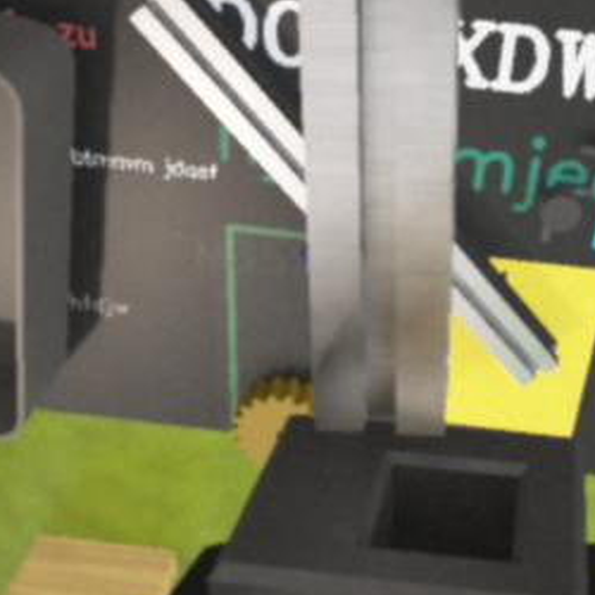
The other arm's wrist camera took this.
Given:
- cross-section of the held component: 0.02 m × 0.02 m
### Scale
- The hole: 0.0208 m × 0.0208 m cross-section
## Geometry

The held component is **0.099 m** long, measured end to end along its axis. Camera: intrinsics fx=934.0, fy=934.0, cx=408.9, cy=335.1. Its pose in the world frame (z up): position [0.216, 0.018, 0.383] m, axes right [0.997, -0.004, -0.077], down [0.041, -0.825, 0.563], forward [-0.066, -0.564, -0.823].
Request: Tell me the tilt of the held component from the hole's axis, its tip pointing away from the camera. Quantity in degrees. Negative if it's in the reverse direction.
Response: -4
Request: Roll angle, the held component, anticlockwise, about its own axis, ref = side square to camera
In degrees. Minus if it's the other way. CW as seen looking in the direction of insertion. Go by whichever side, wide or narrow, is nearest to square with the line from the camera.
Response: -6
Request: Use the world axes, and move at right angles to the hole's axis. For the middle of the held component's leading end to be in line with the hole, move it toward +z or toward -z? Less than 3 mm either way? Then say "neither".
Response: +z
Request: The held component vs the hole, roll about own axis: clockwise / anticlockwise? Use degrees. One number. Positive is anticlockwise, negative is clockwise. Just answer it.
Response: +4
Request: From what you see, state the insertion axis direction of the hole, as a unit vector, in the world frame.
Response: [0.00, -0.99, 0.11]
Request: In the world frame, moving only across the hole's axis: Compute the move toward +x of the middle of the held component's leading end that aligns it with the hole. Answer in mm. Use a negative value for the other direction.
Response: +10.9
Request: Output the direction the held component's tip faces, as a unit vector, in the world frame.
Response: [0.00, -0.98, 0.18]
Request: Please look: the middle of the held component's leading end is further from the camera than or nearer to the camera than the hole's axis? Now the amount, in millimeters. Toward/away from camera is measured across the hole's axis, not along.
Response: Further, 15.4 mm
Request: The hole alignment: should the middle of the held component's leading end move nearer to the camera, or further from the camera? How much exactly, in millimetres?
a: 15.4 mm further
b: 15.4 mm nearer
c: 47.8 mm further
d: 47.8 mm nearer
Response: b
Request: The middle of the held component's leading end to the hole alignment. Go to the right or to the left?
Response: Right
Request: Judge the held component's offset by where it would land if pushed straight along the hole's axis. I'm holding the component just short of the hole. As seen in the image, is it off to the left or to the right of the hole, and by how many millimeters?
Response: To the left, 9.9 mm
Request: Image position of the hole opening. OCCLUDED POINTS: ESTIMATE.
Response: (447, 502)
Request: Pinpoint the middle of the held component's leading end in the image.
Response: (386, 402)
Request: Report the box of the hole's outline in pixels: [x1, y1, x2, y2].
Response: [367, 456, 519, 555]
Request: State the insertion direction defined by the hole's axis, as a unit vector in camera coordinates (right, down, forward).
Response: [0.00, 0.88, 0.47]
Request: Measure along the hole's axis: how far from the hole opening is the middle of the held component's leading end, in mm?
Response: 8.2 mm
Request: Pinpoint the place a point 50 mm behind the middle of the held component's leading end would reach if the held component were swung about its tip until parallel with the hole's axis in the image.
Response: (383, 94)
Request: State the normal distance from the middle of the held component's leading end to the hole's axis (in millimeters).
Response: 18.3 mm
